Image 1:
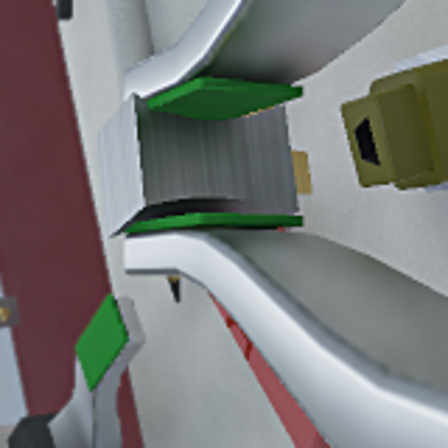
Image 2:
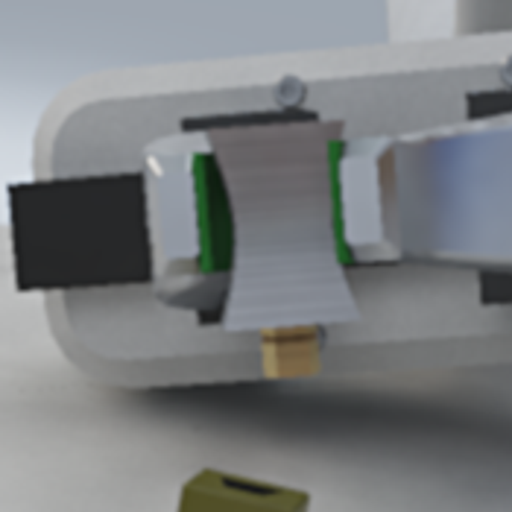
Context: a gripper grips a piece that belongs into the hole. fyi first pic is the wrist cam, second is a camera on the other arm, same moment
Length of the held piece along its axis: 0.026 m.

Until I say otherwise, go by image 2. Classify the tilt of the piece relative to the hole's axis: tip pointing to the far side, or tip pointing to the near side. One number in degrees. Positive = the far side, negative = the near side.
-7

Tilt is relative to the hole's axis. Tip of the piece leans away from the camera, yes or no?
No

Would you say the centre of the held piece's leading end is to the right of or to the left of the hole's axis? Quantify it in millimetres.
Right, 2.4 mm

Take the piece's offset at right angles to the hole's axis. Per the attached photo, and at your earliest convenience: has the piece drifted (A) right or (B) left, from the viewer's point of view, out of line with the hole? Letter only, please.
A

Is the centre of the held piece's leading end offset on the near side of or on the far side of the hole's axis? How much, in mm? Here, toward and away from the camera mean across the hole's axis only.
Far side, 2.6 mm

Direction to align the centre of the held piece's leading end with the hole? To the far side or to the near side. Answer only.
Near side

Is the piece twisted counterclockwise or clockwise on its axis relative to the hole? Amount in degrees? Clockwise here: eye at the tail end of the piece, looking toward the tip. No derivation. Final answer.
Counterclockwise, 15 deg

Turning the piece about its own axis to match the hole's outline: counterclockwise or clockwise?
Clockwise

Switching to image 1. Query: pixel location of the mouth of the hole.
(365, 143)

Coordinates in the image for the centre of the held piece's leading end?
(303, 177)

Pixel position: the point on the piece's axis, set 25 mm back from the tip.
(126, 168)

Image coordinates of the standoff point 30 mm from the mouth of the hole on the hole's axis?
(170, 199)

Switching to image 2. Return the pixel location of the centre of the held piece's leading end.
(293, 375)

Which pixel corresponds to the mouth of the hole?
(248, 487)

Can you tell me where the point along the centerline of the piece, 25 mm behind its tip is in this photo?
(274, 137)

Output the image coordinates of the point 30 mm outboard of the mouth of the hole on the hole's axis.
(303, 208)

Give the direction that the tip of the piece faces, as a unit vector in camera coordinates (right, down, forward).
[0.08, 0.99, 0.10]

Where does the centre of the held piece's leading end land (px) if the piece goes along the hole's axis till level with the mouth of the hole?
(271, 486)

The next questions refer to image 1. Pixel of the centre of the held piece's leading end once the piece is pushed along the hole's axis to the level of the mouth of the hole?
(380, 154)
